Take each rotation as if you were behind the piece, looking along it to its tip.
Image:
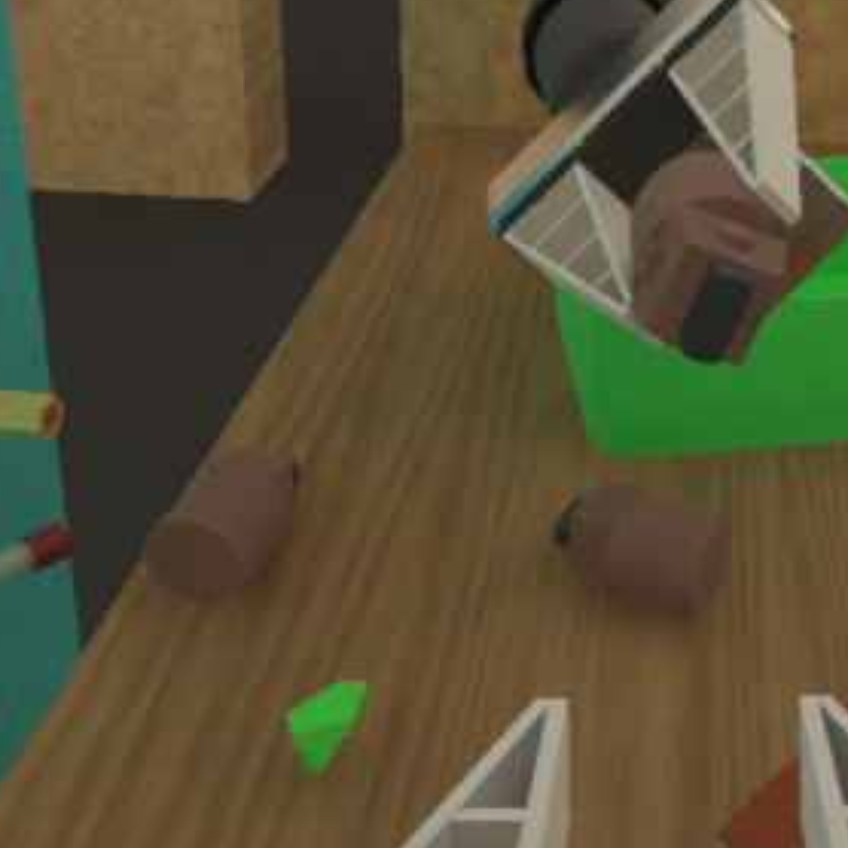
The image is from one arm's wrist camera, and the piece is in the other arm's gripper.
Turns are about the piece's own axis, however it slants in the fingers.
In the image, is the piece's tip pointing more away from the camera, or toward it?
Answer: toward
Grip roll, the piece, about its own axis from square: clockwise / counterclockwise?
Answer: clockwise
